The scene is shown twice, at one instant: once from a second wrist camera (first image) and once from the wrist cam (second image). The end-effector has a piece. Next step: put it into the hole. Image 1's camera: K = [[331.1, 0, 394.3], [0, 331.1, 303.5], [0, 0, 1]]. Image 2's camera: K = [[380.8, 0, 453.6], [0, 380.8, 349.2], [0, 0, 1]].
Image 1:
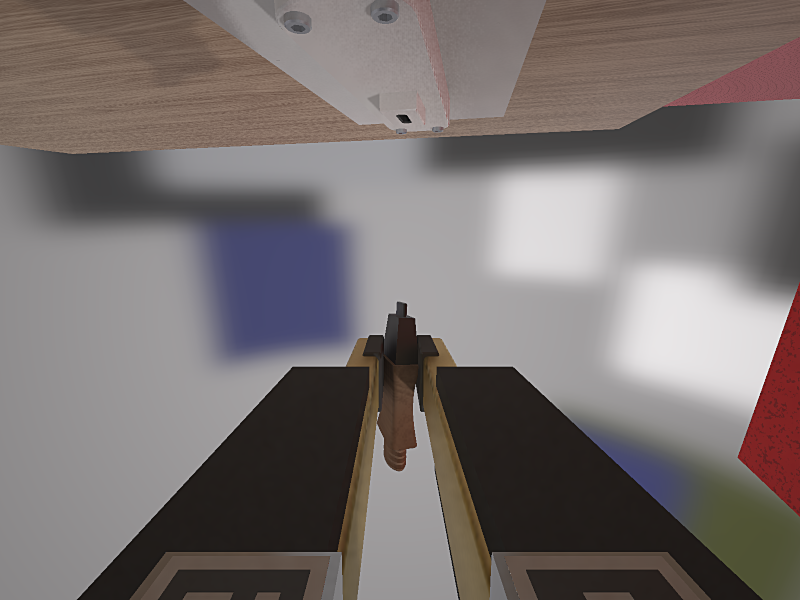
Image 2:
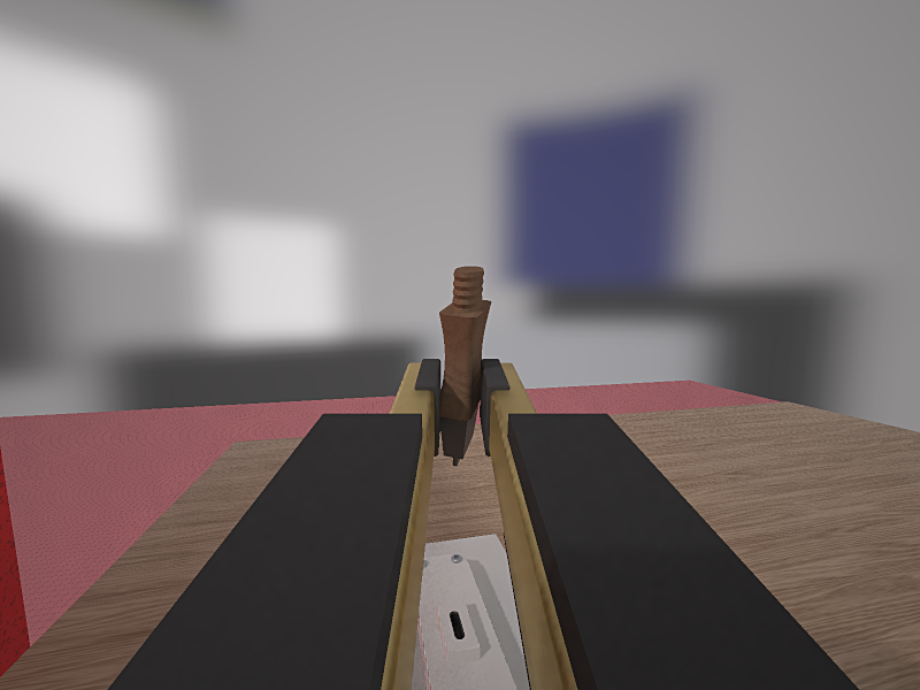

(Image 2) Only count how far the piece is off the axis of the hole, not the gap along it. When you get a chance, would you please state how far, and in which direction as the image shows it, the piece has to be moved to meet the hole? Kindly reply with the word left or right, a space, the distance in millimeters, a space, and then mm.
left 0.8 mm

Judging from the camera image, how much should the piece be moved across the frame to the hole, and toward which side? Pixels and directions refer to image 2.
0.8 mm toward the left

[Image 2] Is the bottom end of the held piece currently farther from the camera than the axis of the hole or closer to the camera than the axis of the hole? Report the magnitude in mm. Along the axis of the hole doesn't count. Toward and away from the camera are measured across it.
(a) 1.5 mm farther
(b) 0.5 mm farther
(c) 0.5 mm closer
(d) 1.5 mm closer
d

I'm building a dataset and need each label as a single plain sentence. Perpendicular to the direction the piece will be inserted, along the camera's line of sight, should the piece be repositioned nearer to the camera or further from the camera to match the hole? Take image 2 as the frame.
It should be repositioned further from the camera.

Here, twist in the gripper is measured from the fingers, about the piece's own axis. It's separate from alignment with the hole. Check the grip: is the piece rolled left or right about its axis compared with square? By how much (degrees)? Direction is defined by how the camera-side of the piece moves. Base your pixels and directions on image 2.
left, 15°

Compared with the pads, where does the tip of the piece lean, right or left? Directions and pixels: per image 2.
left

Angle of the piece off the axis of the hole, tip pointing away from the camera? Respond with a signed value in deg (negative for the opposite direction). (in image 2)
12

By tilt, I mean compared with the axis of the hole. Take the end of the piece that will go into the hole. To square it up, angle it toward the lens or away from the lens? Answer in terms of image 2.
Toward the lens

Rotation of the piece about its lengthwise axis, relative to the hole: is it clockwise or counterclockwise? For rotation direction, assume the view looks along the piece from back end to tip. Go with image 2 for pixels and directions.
clockwise

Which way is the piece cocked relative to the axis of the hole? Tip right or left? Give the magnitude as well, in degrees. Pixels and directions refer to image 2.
left, 3°

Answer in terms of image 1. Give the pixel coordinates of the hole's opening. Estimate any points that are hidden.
(404, 119)

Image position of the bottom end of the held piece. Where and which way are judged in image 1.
(401, 302)

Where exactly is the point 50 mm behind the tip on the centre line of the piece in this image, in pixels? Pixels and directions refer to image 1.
(396, 421)

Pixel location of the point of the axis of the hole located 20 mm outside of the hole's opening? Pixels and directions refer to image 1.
(404, 179)

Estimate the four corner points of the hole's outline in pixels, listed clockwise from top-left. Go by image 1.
(396, 115), (405, 114), (411, 122), (403, 123)

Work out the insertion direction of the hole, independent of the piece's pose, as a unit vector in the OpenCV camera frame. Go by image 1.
[0.00, -0.96, -0.29]

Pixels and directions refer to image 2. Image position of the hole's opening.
(456, 624)

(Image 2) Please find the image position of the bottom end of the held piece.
(458, 457)

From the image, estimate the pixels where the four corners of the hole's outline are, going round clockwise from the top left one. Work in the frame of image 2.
(450, 613), (456, 611), (464, 637), (456, 638)

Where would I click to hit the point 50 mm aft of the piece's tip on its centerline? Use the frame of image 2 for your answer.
(466, 322)

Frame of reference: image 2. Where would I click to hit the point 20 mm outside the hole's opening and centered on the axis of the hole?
(456, 576)

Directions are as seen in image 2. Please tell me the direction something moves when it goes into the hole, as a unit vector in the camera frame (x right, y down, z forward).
[0.00, 0.99, 0.12]

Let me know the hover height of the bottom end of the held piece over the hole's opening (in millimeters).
67.2 mm

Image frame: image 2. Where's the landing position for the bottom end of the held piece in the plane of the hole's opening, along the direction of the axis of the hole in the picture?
(458, 628)

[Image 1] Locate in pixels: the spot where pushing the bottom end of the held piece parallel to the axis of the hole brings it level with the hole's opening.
(402, 118)
